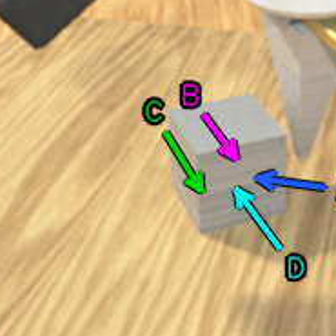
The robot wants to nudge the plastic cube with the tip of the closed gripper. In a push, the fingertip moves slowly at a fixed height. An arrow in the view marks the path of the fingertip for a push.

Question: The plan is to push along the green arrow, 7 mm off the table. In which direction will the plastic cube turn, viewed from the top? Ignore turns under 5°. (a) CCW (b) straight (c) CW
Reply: a
